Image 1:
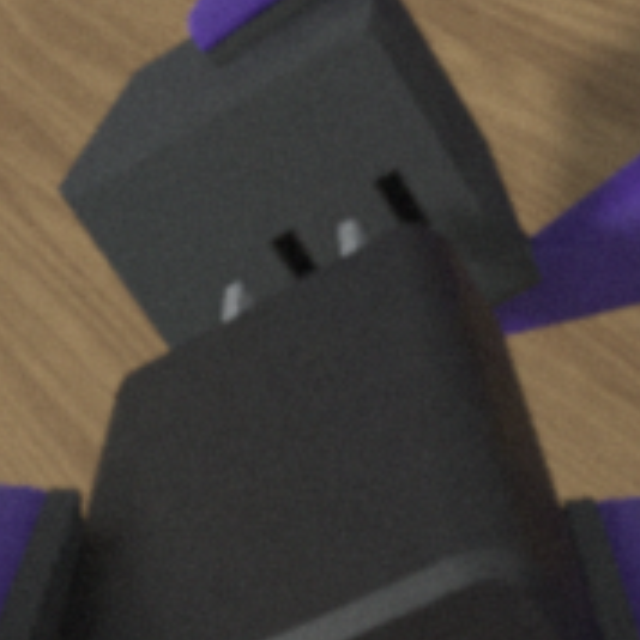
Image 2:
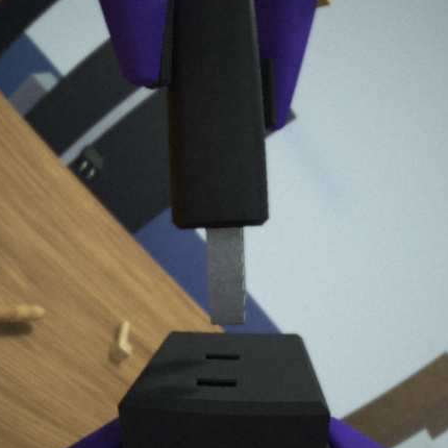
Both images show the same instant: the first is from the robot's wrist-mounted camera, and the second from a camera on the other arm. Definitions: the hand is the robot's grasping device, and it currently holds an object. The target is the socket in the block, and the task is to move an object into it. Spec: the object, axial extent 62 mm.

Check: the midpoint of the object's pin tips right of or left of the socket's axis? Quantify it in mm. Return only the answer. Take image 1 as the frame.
4.5 mm left
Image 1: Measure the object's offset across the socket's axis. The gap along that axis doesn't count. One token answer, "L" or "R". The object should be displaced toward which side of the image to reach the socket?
R
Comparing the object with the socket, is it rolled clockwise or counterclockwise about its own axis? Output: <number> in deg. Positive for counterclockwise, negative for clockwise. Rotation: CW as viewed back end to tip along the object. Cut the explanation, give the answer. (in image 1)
-0.3
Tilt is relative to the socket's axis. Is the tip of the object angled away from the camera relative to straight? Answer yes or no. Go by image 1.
no
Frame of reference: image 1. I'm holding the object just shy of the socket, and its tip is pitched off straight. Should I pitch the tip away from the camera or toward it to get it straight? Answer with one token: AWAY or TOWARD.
AWAY
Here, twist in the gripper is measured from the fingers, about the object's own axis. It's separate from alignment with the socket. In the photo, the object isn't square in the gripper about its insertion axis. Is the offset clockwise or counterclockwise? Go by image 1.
Counterclockwise
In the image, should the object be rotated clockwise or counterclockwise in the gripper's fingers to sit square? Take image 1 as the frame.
clockwise
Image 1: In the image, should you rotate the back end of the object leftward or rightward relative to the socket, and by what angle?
Leftward, 1.9°
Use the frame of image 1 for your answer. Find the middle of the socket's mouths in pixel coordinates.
[351, 235]
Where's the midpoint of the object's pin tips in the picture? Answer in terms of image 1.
[306, 277]
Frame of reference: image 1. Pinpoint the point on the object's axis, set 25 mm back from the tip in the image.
[308, 411]
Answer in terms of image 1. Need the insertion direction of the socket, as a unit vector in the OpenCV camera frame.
[0.05, -0.19, 0.98]
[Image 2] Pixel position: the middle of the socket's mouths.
[218, 368]
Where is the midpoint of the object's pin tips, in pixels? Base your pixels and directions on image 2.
[230, 314]
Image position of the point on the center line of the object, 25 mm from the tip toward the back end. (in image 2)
[224, 189]
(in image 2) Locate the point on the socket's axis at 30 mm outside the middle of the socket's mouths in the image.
[218, 216]
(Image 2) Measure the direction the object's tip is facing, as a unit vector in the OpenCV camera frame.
[0.05, 0.99, 0.16]
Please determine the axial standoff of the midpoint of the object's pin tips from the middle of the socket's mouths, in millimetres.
10.3
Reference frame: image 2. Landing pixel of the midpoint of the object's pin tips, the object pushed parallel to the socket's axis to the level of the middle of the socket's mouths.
[230, 361]
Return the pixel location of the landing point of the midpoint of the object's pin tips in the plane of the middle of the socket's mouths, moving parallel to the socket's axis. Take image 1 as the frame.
[308, 238]
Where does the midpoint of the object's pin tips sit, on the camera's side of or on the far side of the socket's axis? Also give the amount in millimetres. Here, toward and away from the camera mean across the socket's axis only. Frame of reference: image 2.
3.9 mm to the far side
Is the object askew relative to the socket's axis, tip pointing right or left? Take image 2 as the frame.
Right
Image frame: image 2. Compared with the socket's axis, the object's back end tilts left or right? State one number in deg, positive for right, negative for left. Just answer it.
-2.5
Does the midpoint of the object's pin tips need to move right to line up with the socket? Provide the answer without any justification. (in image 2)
No
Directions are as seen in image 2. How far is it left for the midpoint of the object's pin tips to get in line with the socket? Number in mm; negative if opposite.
2.3
